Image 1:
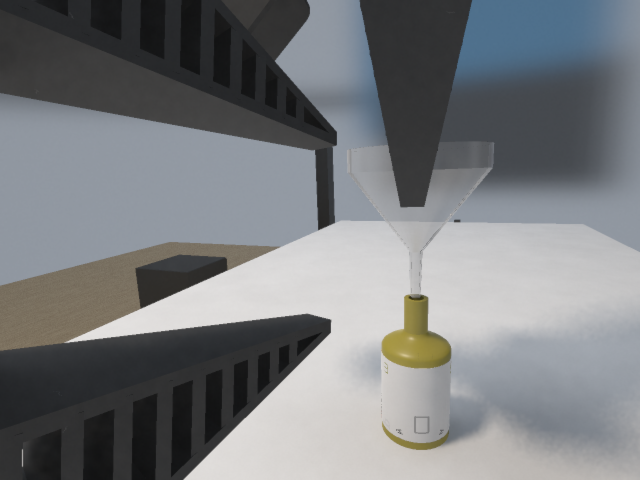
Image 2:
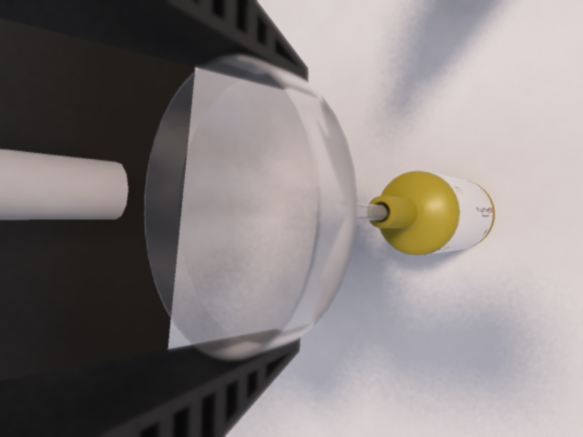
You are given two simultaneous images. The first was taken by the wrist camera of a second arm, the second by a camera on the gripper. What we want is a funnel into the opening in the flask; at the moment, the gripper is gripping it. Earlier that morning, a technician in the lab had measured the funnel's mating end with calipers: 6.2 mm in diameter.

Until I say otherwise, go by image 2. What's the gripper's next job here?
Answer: It's lined up and straight, so slide it straight in.

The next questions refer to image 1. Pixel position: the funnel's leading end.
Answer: [415, 296]

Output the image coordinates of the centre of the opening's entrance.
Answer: [416, 297]

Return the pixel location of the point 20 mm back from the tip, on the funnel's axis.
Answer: [415, 256]

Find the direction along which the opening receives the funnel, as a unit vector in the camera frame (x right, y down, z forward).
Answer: [0.04, 0.98, 0.19]

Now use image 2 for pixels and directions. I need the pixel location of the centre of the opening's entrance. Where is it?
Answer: [380, 212]

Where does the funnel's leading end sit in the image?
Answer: [380, 212]

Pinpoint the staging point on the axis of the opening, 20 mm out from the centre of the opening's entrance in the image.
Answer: [347, 210]

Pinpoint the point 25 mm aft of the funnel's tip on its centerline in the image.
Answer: [337, 211]

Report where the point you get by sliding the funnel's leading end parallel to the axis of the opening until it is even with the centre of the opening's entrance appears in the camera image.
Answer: [381, 212]

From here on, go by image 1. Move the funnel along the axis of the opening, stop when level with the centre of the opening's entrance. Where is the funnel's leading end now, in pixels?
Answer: [415, 297]

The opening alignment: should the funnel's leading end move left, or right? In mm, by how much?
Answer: 0.5 mm right
